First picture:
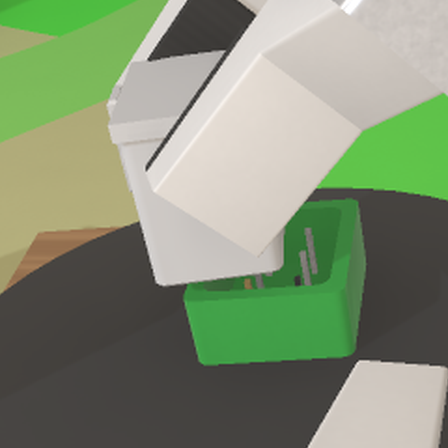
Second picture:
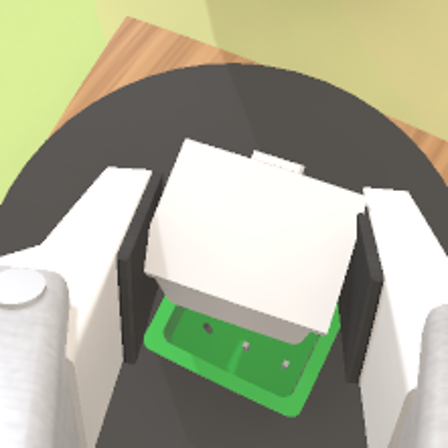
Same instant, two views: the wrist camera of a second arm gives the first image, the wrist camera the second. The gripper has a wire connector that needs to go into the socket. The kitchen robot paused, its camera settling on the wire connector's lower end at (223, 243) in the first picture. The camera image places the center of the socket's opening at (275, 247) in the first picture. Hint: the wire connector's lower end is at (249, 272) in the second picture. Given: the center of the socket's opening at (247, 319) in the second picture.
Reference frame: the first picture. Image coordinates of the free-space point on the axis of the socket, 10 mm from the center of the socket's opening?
(260, 170)
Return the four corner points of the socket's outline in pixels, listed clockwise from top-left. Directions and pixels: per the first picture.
(227, 214), (342, 206), (329, 284), (200, 292)
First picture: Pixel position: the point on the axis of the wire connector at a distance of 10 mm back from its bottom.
(206, 163)
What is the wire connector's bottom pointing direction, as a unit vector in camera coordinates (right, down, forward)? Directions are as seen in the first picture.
[0.11, 0.80, 0.59]
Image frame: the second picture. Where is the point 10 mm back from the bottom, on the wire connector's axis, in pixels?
(251, 254)
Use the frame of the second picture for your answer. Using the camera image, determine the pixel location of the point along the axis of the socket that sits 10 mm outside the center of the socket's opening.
(246, 307)
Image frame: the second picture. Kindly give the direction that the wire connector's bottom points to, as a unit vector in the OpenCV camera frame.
[0.03, 0.30, 0.95]
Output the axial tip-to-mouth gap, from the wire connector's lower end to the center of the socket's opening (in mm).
2.2
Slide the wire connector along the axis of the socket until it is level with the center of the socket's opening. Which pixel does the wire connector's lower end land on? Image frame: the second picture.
(250, 276)
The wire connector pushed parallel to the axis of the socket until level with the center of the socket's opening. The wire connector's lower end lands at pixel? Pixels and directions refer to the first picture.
(227, 259)
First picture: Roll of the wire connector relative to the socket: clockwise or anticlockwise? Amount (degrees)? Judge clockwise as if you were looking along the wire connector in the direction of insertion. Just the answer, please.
7° anticlockwise
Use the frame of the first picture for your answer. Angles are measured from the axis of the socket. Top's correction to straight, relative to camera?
2° toward the camera.
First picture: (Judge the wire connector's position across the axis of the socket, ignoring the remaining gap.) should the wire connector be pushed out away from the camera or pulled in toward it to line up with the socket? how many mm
pushed out away from the camera, 0.9 mm
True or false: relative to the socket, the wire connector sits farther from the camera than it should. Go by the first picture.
False
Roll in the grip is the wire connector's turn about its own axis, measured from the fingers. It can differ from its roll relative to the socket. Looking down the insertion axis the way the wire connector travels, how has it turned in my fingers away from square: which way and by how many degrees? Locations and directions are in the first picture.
Clockwise, 14 degrees
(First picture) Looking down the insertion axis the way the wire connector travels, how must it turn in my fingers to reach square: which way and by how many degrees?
Counterclockwise, 14 degrees
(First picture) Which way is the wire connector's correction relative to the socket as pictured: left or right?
Right
